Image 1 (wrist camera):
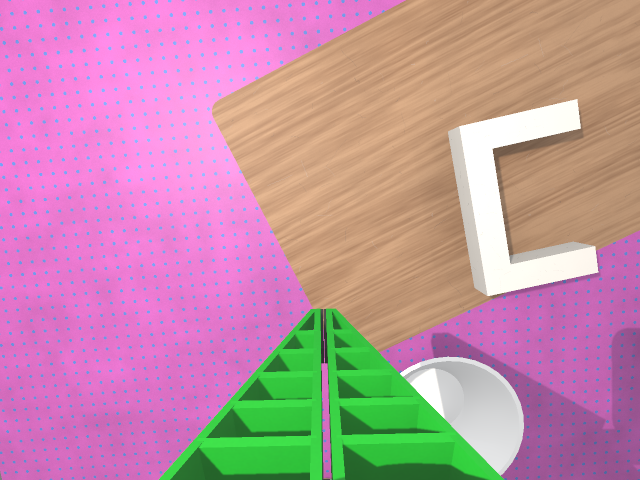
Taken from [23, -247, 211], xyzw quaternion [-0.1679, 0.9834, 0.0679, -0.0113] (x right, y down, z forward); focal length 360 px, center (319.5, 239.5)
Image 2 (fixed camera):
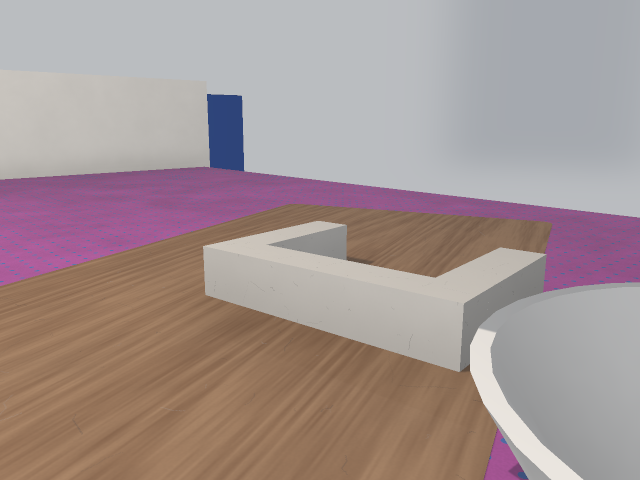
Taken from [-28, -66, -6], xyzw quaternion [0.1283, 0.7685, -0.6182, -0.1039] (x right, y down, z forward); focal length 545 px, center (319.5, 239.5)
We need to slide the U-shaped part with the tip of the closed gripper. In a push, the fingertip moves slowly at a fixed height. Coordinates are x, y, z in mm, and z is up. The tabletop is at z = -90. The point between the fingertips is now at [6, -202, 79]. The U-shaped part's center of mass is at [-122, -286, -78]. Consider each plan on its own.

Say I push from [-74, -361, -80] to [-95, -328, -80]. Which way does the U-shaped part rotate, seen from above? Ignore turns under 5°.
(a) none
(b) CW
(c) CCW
a

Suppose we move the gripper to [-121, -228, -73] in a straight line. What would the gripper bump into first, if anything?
The U-shaped part

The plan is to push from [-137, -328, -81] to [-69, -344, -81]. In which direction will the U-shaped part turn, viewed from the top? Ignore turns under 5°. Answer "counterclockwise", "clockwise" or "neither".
counterclockwise

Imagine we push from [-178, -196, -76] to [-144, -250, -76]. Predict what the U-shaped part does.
It slides along with almost no turn.

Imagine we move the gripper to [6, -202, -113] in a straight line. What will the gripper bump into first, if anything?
The table

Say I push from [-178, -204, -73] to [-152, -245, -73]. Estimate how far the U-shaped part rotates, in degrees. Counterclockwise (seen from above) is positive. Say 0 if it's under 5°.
0
